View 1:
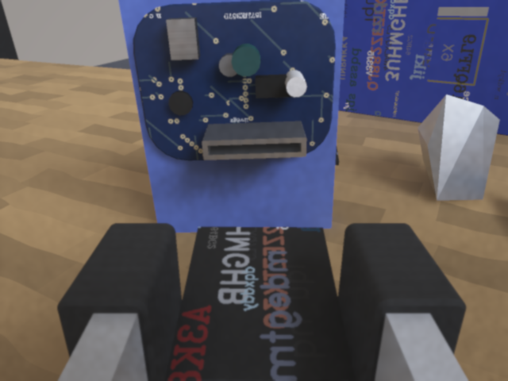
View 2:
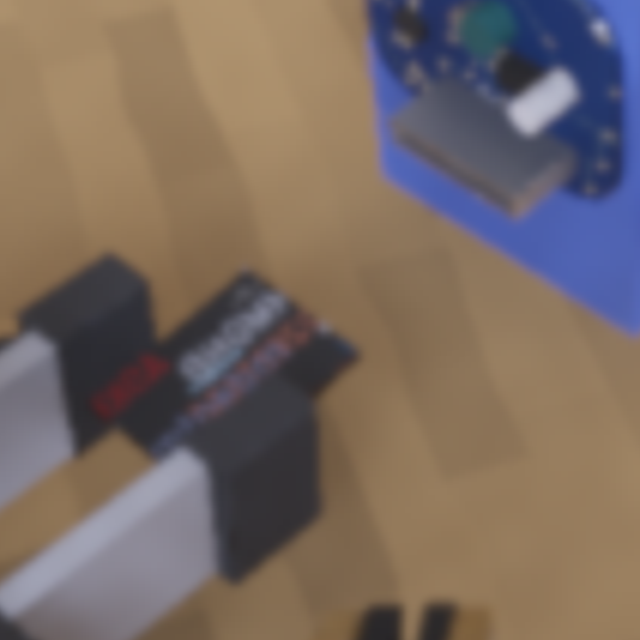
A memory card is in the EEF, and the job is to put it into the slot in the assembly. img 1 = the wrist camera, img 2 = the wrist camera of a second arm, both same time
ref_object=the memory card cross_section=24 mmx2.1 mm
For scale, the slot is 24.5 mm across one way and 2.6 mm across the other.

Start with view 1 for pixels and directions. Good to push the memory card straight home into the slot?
Not yet. Swing the memory card's rear end 5° to the near side, pivoting on its leading end. Twist it 2° counterclockwise, as seen from its rear end. Shift the memory card 1 mm left and 4 mm to the near side. Then push it straight in.
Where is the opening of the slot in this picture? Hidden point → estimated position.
(254, 148)
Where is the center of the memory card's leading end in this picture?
(260, 230)
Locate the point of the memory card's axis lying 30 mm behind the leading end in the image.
(260, 371)
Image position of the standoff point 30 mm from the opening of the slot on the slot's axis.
(253, 205)
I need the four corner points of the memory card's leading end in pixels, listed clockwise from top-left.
(198, 225), (322, 226), (321, 235), (199, 234)
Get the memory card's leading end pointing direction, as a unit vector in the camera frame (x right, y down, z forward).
[0.01, -0.53, 0.85]
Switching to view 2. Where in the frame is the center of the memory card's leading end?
(304, 311)
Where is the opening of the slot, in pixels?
(451, 169)
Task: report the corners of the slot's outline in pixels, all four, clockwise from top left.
(394, 127), (509, 199), (509, 211), (395, 139)
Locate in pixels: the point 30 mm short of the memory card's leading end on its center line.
(154, 441)
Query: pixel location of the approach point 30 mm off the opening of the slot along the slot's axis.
(313, 277)
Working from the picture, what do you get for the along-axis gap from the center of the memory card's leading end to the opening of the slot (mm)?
34 mm
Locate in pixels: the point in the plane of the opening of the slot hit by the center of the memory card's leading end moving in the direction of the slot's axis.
(458, 189)
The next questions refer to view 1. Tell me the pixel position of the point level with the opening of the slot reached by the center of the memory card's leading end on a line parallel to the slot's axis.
(259, 161)
